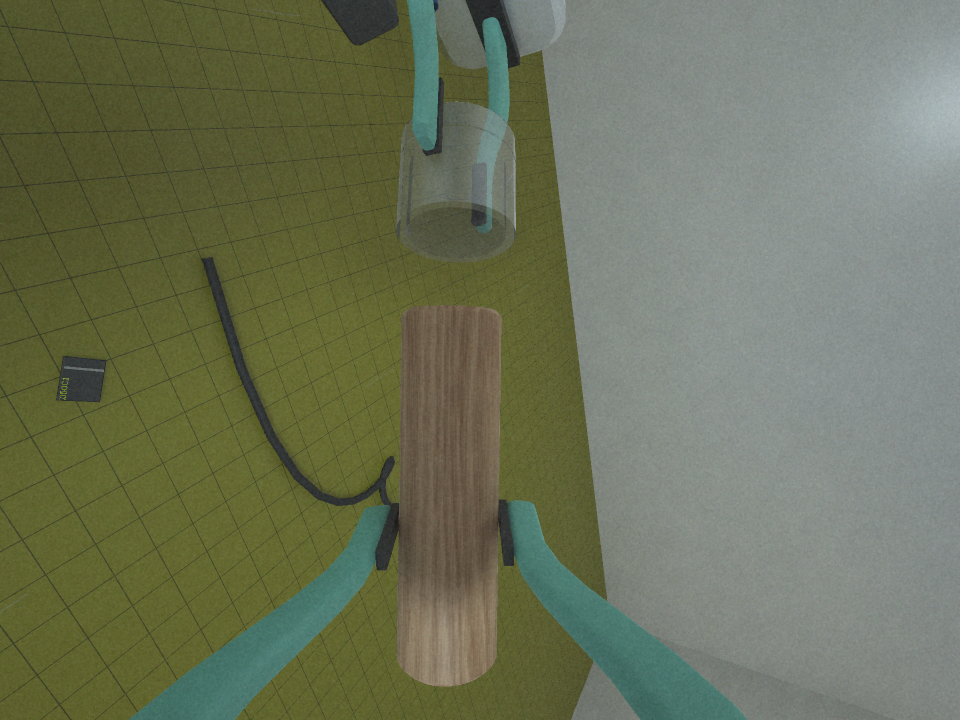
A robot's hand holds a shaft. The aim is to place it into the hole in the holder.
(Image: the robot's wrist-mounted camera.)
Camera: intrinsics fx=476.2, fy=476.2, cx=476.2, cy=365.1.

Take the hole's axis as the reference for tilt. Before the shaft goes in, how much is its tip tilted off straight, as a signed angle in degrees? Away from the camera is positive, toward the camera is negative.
-14°

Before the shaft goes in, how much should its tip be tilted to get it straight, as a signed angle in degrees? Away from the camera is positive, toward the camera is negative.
+14°

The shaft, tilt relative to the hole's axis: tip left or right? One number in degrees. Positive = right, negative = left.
-1

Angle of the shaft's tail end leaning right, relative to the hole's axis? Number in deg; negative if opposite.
+1

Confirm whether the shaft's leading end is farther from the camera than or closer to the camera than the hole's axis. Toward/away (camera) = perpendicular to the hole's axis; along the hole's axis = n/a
Closer

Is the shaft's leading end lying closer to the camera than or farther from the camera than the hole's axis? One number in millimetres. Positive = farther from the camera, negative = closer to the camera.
-10.3

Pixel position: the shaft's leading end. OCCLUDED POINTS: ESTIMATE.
[451, 310]

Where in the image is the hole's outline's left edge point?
[406, 233]

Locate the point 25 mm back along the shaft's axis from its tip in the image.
[450, 417]

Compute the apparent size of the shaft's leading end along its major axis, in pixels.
88

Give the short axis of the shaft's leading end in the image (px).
10

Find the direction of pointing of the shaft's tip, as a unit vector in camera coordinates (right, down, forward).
[0.01, -1.00, 0.00]

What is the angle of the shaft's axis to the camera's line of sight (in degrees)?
84

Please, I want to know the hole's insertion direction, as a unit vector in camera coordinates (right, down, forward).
[0.01, -0.97, 0.25]

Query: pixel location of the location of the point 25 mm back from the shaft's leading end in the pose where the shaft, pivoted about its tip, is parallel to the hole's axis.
[449, 417]

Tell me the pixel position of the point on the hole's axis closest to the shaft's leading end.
[454, 325]
